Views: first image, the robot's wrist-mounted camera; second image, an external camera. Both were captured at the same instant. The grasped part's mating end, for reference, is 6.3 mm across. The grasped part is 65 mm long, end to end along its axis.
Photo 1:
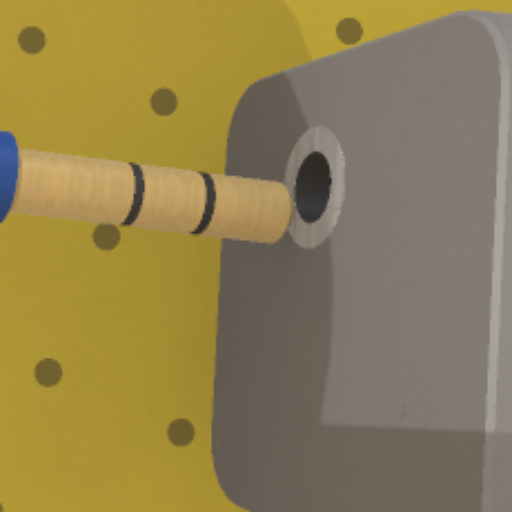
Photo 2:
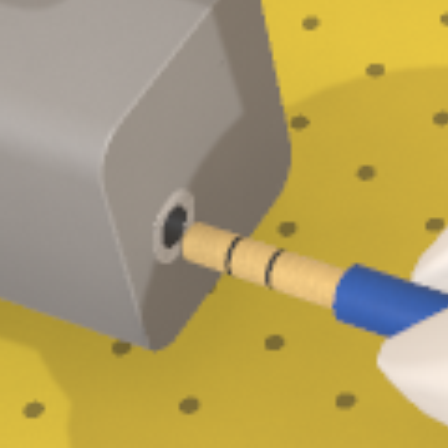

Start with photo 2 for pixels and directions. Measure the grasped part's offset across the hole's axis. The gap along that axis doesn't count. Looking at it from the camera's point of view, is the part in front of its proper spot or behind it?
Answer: behind
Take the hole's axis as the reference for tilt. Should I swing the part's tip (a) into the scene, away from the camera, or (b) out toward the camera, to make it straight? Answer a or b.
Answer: b
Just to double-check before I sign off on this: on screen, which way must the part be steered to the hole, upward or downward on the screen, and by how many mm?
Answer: Upward, 1.2 mm
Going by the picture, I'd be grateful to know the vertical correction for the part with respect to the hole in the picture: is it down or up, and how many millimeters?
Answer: Up, 1.2 mm
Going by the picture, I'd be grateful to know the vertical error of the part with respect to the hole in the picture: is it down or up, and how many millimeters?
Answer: Down, 1.2 mm
